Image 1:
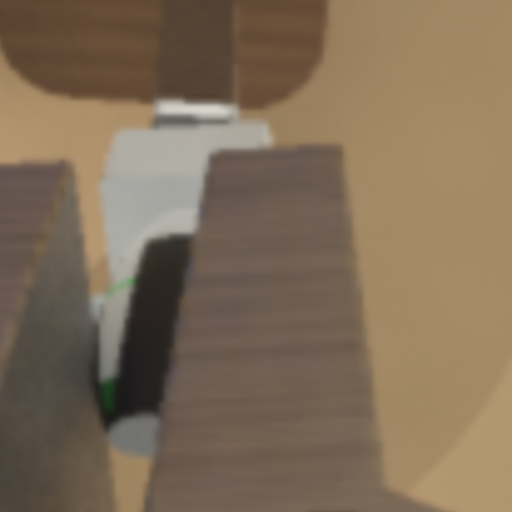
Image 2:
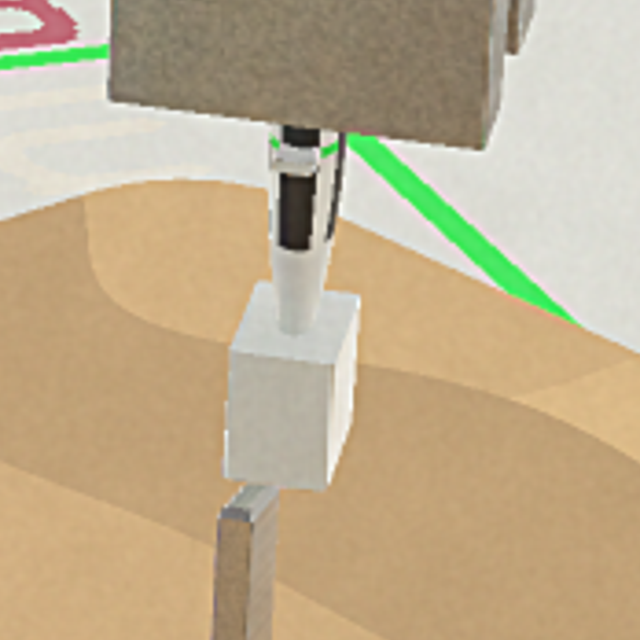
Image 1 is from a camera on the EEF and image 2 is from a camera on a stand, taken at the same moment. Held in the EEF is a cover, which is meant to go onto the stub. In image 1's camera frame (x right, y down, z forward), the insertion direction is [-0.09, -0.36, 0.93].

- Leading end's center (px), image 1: [196, 174]
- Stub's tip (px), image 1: [195, 124]
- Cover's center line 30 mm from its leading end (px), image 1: [158, 368]
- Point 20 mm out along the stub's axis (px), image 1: [193, 227]
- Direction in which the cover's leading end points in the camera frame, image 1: [-0.03, -0.39, 0.92]
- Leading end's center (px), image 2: [287, 452]
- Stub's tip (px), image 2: [249, 494]
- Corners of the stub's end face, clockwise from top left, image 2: [247, 476], [275, 481], [250, 512], [222, 506]
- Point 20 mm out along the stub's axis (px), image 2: [264, 201]
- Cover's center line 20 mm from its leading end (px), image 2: [306, 167]
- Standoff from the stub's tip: 3.3 mm
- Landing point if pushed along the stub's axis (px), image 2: [284, 499]
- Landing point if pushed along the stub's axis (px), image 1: [196, 158]

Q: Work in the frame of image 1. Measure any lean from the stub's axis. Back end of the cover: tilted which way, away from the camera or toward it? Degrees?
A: Away from the camera, 2°

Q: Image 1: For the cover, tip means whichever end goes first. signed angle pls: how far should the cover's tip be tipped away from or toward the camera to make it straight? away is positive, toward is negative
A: +2°

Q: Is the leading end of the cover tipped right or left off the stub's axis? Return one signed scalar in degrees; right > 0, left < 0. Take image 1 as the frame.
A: +3

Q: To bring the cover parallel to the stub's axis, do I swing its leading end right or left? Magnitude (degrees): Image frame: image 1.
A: Left, 3°

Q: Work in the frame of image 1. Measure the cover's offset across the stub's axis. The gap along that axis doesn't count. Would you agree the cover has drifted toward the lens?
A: No

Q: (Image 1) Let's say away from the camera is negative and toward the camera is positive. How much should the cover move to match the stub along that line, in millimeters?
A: +2.3 mm

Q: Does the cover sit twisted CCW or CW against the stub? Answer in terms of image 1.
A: It sits twisted 9° CCW.

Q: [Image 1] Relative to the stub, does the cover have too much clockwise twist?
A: No.
